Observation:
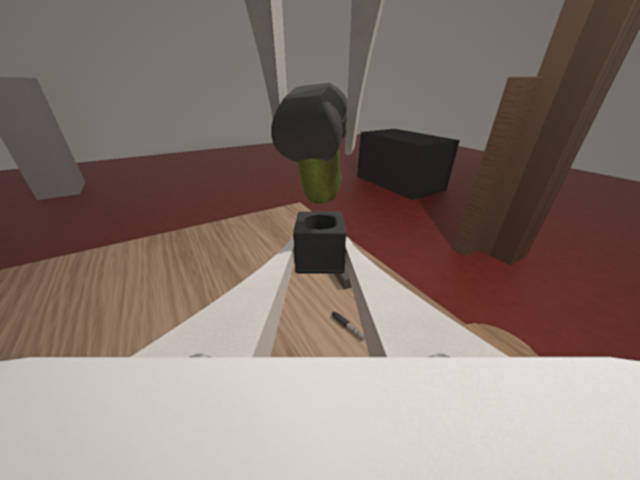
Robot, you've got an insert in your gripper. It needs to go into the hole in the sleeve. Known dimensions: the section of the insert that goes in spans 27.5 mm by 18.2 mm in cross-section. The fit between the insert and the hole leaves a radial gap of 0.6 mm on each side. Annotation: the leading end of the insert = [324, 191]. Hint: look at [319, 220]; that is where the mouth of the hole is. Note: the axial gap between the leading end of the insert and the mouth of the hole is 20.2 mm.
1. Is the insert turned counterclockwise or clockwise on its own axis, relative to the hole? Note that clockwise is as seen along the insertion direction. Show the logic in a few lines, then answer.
Across its tip, its midline runs from [310, 191] to [338, 191]
Matched to the hole, that would run from [309, 193] to [338, 189]
So it's rolled about 14° clockwise
Answer: Clockwise
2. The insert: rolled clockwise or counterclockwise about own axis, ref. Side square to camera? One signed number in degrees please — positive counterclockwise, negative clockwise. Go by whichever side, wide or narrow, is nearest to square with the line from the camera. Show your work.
Across its tip, its midline runs from [310, 191] to [338, 191]
Square to the camera, that would run from [309, 193] to [338, 189]
So it's rolled about 17° clockwise
Answer: -17
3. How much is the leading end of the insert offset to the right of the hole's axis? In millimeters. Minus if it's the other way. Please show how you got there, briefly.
Tip at [324, 191], hole at [319, 220]
Gap along the axis ≈ 20.2 mm
Pushed straight in, it lands at [323, 226]
Its miss has a component of 4.0 px right
Scale that way ≈ 1.71 px/mm
Offset = 4.0 / 1.71 = 2.3 mm
Answer: 2.3
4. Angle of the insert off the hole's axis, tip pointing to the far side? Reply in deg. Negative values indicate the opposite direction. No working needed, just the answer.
19
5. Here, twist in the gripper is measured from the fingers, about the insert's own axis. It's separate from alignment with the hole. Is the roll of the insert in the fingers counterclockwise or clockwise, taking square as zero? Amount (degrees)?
Counterclockwise, 2 degrees
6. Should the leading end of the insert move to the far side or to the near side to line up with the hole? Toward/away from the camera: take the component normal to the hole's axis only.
Far side
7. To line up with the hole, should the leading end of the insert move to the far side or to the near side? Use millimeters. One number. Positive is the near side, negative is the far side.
-10.1
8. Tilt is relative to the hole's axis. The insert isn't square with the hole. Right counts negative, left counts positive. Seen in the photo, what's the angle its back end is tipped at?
8°
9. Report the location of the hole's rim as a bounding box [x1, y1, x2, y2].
[303, 213, 336, 229]
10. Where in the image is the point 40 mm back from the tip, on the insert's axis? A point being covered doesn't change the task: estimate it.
[311, 112]
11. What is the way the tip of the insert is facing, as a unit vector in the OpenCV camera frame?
[0.15, 0.75, 0.65]
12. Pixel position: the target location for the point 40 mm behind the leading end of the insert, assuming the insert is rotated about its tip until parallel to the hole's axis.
[324, 108]
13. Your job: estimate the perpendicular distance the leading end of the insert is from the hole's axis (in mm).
10.3 mm
